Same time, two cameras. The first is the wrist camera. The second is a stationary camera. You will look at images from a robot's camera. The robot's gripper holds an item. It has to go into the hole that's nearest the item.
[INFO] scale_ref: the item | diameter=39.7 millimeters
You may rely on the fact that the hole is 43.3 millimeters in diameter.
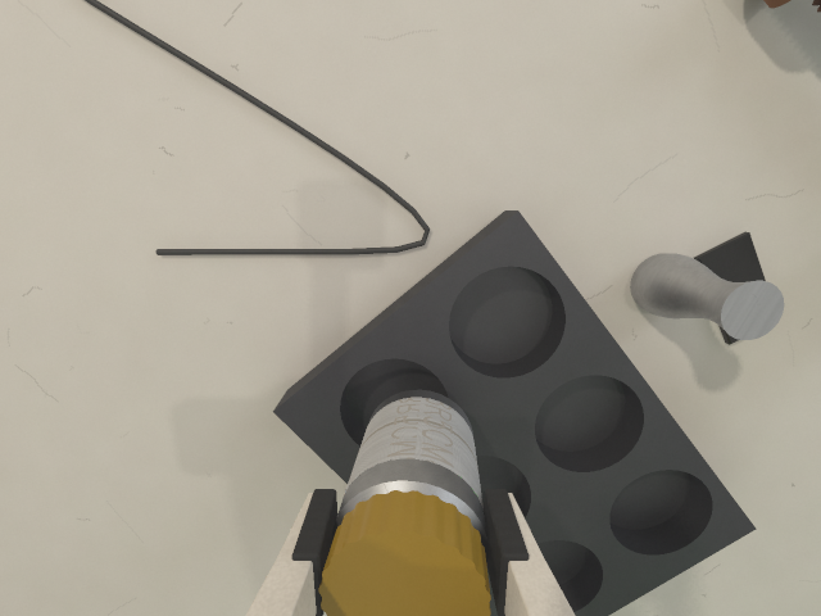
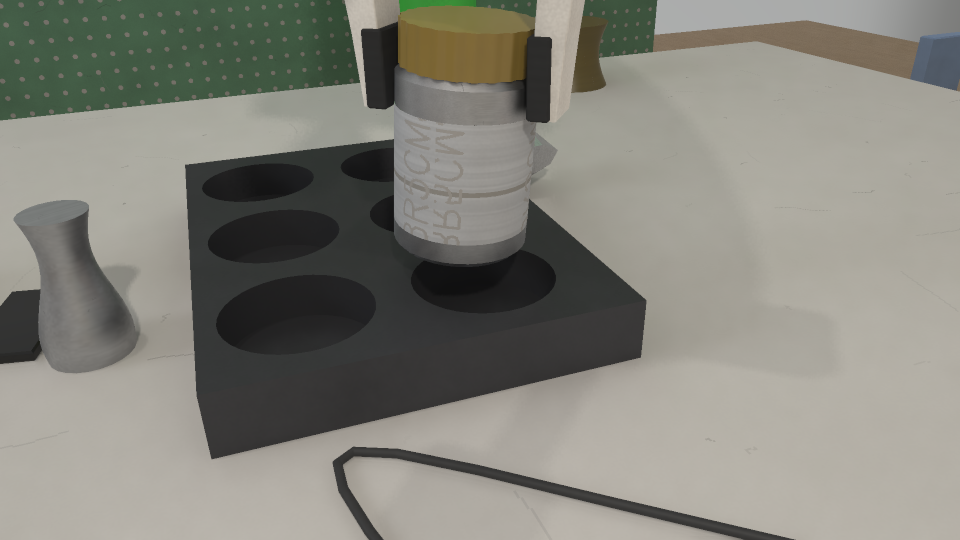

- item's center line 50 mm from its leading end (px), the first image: (409, 546)
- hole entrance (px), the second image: (483, 276)
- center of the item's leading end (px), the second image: (459, 238)
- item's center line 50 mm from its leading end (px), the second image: (467, 74)
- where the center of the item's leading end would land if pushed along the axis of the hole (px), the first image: (419, 423)

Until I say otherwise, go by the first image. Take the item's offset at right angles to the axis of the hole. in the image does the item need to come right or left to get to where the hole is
left

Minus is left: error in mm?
9.7 mm
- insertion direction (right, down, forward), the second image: [0.02, 0.89, 0.46]
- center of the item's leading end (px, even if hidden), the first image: (419, 435)
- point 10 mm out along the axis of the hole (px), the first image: (393, 423)
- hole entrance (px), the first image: (394, 410)
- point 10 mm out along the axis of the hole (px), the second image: (482, 246)

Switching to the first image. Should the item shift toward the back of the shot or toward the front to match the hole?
Toward the front

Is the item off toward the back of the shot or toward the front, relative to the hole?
Toward the back
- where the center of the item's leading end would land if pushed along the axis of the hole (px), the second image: (460, 263)
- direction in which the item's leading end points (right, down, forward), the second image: [-0.06, 0.87, 0.48]
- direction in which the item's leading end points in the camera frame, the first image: [0.08, -0.25, 0.97]

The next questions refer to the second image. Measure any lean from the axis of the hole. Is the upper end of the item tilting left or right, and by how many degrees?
Right, 4 degrees

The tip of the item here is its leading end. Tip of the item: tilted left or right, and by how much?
Left by 4°

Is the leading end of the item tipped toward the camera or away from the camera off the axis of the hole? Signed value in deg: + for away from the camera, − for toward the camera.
2
